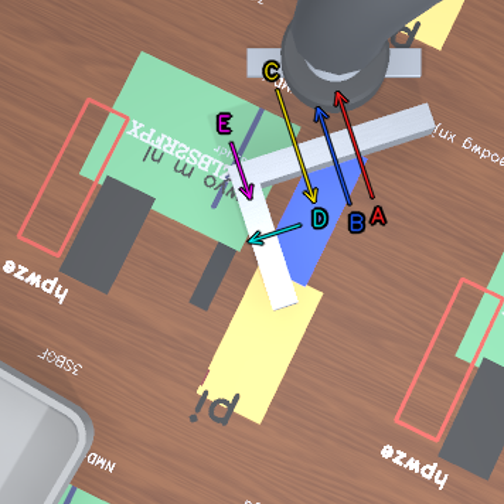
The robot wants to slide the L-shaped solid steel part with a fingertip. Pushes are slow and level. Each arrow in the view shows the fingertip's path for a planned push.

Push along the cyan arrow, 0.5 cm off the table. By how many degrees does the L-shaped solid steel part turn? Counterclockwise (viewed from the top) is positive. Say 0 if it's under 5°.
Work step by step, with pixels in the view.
The push goes from (299, 225) to (249, 241).
In the view, it goes mostly left.
The center of mass is at (307, 186).
The push's line passes below the center of mass.
Pushing left, below the center of mass, turns it clockwise.
Answer: -10
